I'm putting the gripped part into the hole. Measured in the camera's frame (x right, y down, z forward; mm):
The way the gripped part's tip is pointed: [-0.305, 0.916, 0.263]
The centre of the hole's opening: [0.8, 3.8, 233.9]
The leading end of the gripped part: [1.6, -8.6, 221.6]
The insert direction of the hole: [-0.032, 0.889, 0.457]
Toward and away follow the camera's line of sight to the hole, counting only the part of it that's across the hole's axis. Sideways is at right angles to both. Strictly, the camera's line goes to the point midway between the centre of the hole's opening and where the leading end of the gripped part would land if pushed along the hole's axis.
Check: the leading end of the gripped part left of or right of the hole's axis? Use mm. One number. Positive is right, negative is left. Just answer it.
+0.4
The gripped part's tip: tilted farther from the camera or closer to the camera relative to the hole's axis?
closer
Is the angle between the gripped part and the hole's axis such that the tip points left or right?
left
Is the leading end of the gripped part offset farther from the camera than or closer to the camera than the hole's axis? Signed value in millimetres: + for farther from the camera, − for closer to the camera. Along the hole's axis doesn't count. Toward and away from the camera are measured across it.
-5.3
